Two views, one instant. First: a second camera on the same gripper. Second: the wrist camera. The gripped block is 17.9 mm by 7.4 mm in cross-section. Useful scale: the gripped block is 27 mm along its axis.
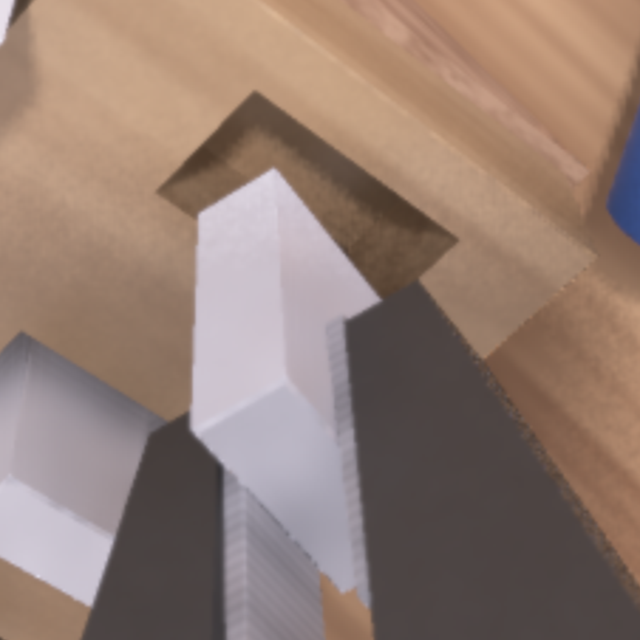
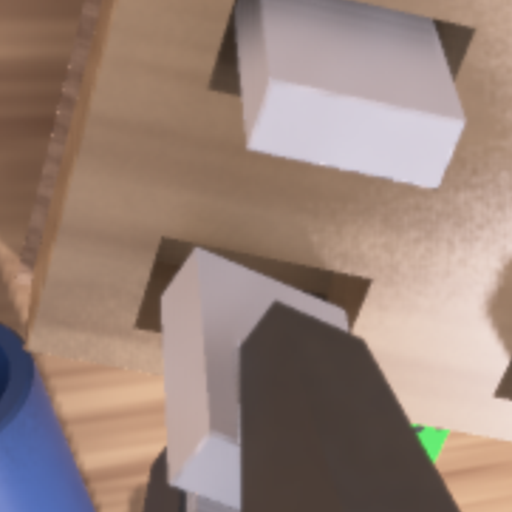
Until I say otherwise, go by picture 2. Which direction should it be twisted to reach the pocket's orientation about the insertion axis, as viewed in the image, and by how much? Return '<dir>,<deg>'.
counterclockwise,15
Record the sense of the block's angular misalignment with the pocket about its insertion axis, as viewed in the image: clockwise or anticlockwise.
clockwise
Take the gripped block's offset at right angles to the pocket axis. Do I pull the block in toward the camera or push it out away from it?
Push it out away from the camera, 3 mm.
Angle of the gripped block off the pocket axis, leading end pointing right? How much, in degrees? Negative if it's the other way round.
-1
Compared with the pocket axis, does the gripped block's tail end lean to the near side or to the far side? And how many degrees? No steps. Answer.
1° to the far side
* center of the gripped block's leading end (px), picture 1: (298, 264)
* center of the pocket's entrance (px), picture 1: (310, 216)
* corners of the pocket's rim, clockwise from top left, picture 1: (254, 89), (460, 239), (360, 332), (154, 192)
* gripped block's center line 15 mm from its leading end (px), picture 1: (307, 380)
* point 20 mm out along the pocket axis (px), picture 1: (328, 372)
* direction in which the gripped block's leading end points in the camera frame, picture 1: [-0.05, -0.41, 0.91]
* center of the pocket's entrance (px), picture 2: (252, 303)
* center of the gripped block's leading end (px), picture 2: (253, 302)
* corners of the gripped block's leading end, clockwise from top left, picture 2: (196, 244), (344, 308), (307, 356), (160, 295)
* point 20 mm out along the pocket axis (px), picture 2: (263, 436)
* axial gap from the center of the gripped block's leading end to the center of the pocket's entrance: 3 mm
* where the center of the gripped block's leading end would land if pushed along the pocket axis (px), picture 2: (251, 282)
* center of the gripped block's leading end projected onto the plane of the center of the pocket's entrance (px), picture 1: (296, 242)
